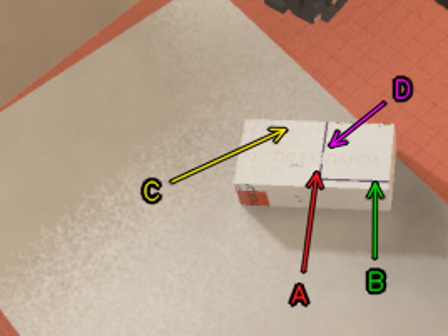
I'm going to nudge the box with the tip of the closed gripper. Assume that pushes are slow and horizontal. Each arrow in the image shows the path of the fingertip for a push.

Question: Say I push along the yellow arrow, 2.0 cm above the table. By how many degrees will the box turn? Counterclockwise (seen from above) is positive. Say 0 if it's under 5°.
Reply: -30

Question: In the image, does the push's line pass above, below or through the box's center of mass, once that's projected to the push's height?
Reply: Above it

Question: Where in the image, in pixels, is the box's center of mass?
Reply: (317, 164)
